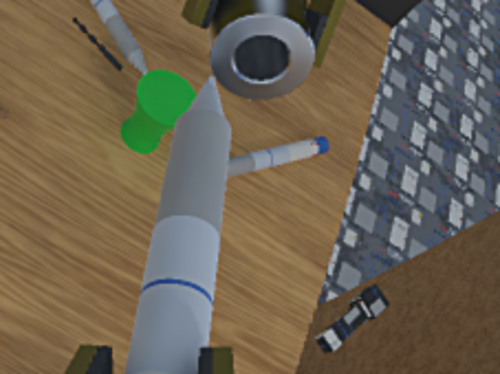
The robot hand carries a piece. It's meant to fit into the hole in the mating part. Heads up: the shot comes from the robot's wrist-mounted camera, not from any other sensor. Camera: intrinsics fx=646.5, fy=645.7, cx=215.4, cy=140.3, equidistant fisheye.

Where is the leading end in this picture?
(211, 78)
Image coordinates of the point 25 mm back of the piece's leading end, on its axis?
(202, 131)
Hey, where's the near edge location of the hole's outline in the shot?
(261, 36)
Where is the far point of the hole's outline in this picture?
(262, 82)
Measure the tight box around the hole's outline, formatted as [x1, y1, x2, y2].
[233, 36, 290, 82]
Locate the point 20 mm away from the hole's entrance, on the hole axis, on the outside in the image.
(266, 102)
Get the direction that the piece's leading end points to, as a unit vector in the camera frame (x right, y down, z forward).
[0.09, -0.65, 0.76]
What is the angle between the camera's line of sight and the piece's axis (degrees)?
35
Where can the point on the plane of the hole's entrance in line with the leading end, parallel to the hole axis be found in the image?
(211, 70)
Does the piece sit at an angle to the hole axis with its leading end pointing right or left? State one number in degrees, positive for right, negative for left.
5
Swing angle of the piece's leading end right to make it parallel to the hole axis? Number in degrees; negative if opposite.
-5
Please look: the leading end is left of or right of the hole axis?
left
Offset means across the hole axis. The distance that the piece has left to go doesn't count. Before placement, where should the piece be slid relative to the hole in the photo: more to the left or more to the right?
It should be slid more to the right.
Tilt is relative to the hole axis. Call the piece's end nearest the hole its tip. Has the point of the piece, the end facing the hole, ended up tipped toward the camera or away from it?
Away from it
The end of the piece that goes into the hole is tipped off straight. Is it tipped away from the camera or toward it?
away
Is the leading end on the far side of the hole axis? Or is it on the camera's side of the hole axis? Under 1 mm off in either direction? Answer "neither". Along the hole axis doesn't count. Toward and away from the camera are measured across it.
far side
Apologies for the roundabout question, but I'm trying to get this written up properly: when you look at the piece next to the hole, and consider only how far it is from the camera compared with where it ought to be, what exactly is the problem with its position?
It's too far from the camera
